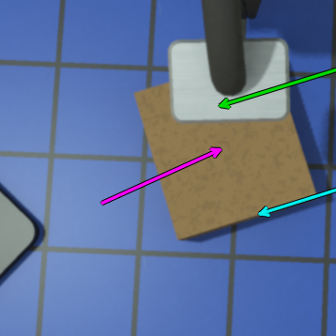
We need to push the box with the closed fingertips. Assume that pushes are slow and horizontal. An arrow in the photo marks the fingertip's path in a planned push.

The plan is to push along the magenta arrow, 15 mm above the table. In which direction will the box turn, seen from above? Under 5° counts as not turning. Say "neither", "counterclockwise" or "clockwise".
neither
